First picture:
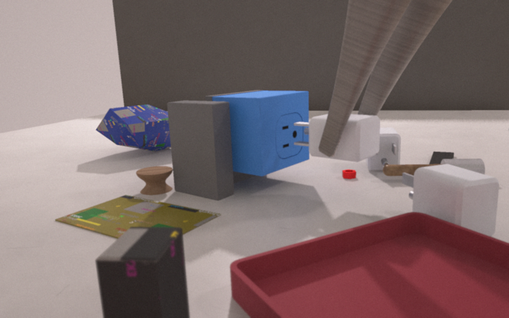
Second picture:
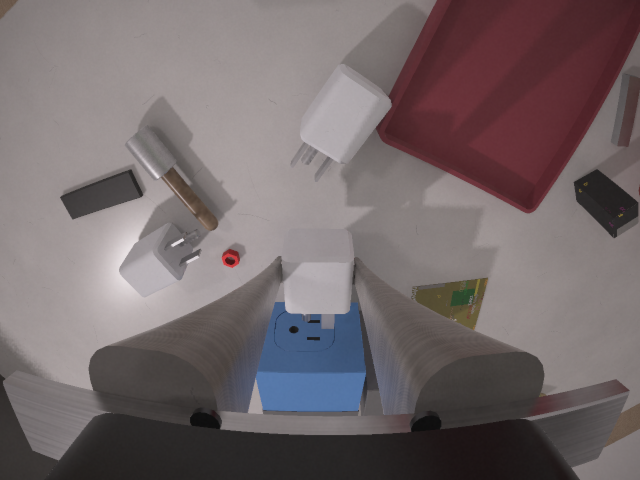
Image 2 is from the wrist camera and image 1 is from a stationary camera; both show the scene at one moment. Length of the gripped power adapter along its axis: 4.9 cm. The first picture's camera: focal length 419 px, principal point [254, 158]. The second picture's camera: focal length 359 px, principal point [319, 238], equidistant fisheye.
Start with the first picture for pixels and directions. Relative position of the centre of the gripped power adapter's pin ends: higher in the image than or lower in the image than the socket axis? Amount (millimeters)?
Higher, 2.9 mm

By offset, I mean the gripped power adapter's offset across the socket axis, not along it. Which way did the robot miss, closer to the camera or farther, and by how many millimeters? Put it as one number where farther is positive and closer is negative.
-8.0 mm

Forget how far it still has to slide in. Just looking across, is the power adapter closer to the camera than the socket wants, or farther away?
closer

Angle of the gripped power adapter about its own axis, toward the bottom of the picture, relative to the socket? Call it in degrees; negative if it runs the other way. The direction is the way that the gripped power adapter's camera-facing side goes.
-1
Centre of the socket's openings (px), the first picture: [289, 135]
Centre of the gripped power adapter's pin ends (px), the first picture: [300, 132]
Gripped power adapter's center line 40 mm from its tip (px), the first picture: [355, 137]
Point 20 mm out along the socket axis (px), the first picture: [314, 137]
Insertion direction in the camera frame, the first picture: [-0.76, -0.11, 0.64]
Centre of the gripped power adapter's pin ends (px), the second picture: [317, 319]
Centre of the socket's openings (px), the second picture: [304, 329]
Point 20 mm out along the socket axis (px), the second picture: [303, 304]
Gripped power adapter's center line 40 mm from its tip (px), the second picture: [318, 258]
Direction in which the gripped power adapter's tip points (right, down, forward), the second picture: [-0.01, 0.83, 0.56]
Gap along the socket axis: 13.9 mm
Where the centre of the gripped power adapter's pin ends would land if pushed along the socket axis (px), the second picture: [317, 336]
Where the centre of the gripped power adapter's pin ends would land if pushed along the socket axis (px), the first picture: [283, 130]
